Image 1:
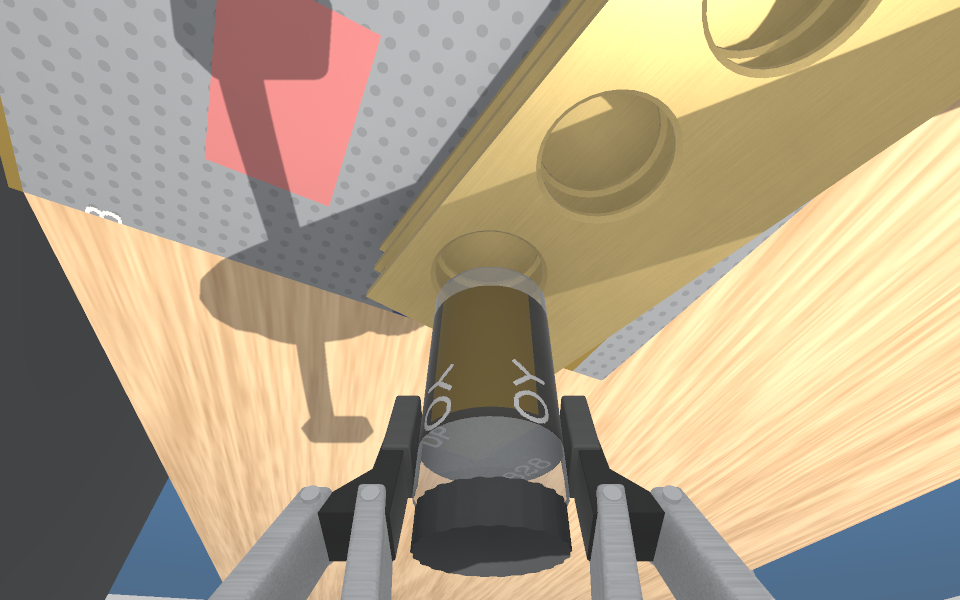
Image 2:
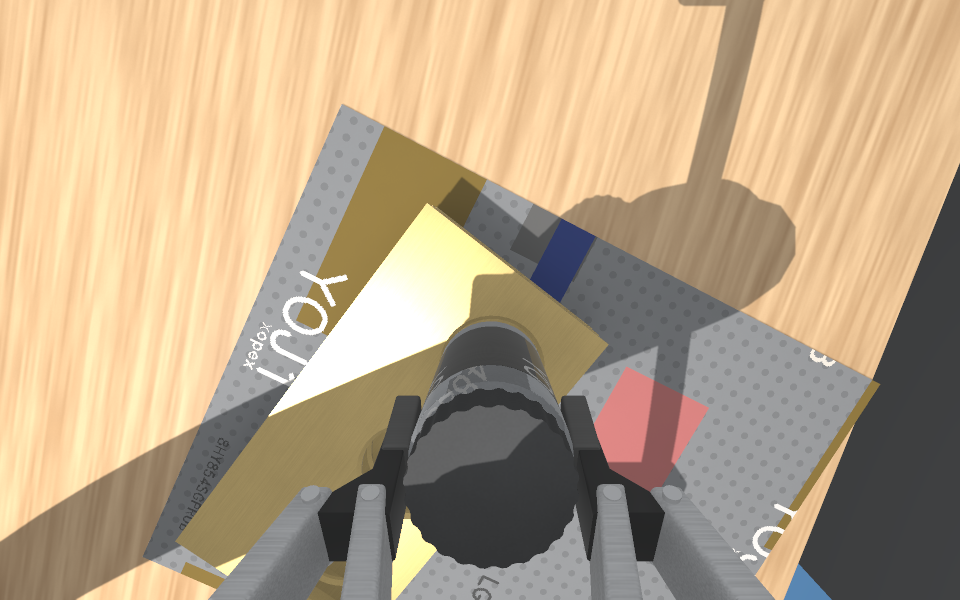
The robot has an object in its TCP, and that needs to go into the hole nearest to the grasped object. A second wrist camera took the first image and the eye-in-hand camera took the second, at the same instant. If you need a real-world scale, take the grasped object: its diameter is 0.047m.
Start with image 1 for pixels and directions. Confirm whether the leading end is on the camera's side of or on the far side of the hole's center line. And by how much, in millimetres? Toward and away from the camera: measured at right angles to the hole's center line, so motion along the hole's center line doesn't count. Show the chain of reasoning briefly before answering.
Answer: Image 1: leading end at (490, 305), hole at (489, 277)
Image 2: leading end at (490, 369), hole at (491, 367)
Let g be the gap along the axis, d the offset away from image 1's camera, and s the offset to the right in image 1
s ≈ 0.7 mm
In image 1 it looks 11.7 mm out along the axis: 0.67 g + 0.74 d = 11.7
In image 2 it looks 1.1 mm out along the axis: 0.3 g - 0.95 d - 0.01 s = 1.1
Solving: g = 13.9 mm, d = 3.2 mm
Answer: 3.2 mm to the far side
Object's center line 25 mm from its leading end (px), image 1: (490, 350)
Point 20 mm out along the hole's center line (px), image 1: (489, 309)
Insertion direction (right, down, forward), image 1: [0.00, -0.69, 0.72]
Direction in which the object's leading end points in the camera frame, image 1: [0.00, -0.69, 0.72]
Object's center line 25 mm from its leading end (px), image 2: (490, 388)
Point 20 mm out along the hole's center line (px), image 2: (492, 380)
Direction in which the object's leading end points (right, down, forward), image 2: [0.00, -0.14, 0.99]
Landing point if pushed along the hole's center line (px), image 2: (490, 361)
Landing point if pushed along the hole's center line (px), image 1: (490, 283)
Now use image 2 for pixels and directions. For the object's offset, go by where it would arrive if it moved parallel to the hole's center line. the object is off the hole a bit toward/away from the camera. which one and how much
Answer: toward, 3.2 mm
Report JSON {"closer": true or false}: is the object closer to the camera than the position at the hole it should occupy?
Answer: {"closer": true}
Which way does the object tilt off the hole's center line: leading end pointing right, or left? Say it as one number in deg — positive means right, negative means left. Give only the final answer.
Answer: 0
